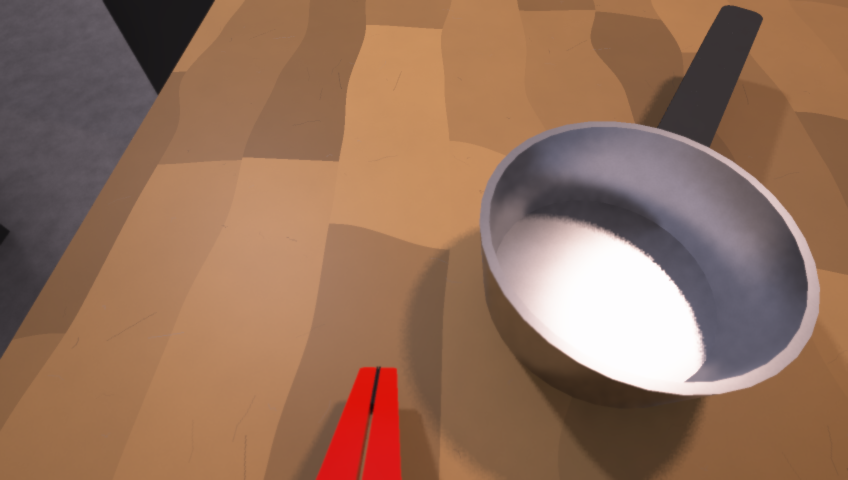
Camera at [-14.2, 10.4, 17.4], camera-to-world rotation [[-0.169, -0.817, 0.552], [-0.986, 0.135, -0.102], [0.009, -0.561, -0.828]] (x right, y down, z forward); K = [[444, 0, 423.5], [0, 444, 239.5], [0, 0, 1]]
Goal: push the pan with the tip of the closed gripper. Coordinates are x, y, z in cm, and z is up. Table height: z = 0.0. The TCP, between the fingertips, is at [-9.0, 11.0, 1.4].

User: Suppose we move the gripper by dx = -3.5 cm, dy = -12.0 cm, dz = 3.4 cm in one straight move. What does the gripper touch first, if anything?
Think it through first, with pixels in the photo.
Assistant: Path of the gripper's tip: [378, 371] to [807, 384]
Height above the table: 1.4 cm to 4.8 cm
After 6.3 cm, a finger hits the pan at [577, 373].
Answer: The pan

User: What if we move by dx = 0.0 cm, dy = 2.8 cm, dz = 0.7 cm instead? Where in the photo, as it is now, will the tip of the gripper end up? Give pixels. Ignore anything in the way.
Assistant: [294, 378]
